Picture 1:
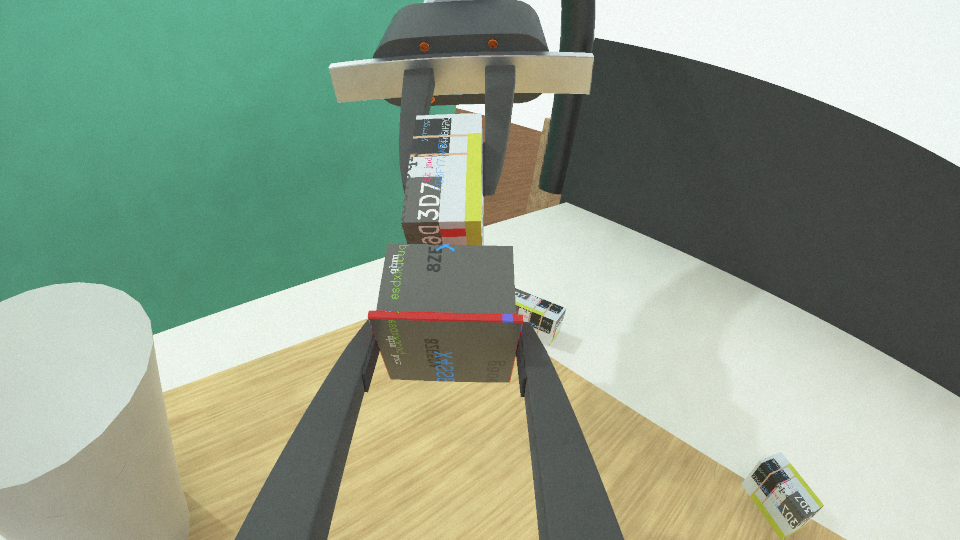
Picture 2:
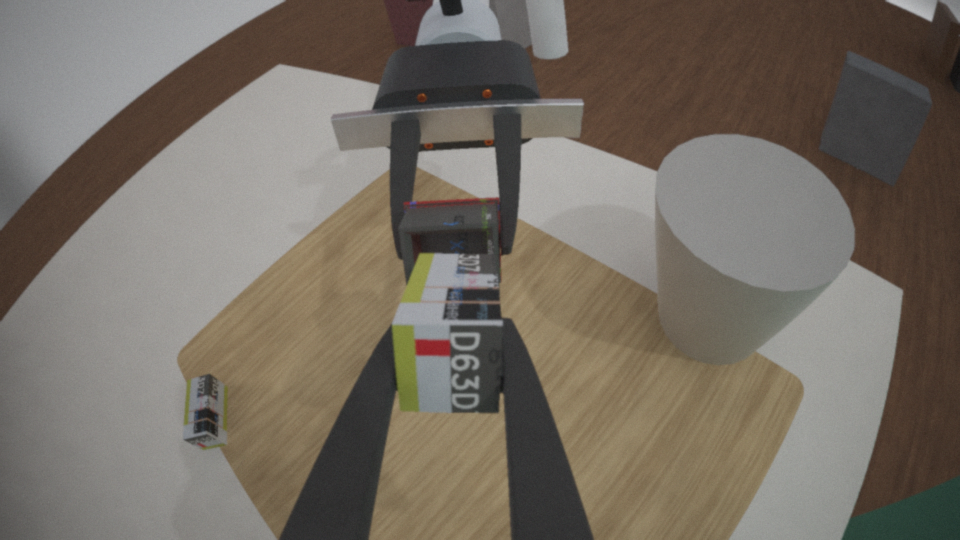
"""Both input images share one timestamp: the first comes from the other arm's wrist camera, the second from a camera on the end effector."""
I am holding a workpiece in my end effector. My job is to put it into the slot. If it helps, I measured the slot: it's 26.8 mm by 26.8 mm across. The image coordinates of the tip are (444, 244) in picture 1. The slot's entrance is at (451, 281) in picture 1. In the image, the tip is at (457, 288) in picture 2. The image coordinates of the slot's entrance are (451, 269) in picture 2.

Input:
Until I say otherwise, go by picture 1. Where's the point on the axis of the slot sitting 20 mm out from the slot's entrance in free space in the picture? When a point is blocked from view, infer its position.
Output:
(454, 232)
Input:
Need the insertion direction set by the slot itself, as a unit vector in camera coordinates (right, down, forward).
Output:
[-0.01, 0.80, -0.60]
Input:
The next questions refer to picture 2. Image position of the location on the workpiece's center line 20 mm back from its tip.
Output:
(454, 315)
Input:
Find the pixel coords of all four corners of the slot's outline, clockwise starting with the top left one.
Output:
(410, 237), (487, 233), (490, 300), (418, 303)
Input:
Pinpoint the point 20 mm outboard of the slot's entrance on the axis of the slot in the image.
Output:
(447, 297)
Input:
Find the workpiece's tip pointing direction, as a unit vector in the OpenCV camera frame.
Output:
[0.00, -0.34, 0.94]
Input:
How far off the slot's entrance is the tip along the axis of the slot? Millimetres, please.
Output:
14.5 mm
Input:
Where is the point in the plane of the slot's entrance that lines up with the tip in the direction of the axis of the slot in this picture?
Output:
(459, 269)
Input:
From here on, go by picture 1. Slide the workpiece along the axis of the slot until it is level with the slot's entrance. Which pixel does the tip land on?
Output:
(441, 281)
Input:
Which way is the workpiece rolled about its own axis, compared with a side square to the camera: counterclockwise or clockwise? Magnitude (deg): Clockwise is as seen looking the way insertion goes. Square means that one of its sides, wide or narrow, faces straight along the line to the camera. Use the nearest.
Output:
clockwise, 8 degrees
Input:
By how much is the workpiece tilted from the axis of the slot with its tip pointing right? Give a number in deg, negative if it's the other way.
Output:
1
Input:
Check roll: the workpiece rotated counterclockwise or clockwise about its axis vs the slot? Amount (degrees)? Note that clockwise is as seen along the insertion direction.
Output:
clockwise, 4 degrees
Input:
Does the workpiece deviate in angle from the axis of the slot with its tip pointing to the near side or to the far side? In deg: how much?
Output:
far side, 7 degrees
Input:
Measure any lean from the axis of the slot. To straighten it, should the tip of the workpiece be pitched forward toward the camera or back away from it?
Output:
The tip should be pitched forward toward the camera.
